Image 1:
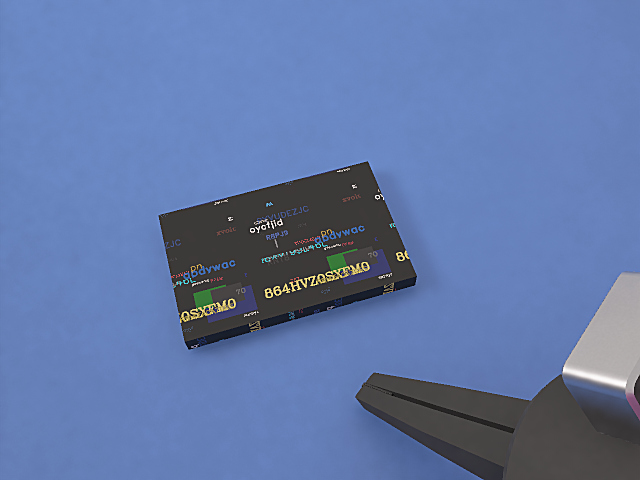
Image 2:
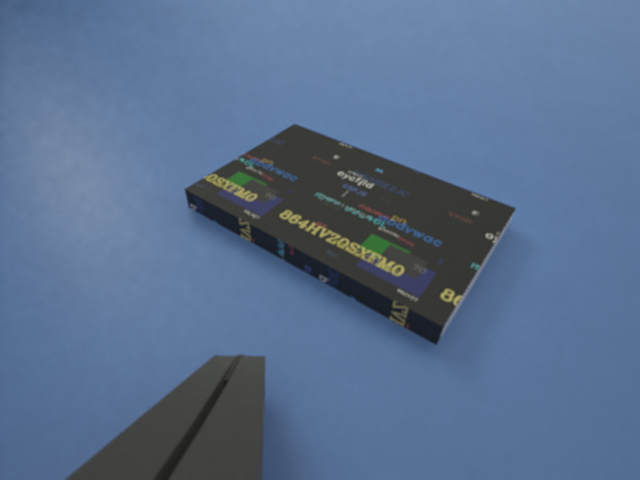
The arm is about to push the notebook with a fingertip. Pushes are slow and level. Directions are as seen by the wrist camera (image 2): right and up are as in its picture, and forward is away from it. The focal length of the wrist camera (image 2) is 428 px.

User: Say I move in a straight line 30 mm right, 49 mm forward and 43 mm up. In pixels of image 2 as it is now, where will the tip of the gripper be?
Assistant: [330, 235]

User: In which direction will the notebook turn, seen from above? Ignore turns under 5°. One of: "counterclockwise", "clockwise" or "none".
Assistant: none

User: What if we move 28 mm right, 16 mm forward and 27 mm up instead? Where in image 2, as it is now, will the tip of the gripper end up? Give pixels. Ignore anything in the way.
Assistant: [326, 280]
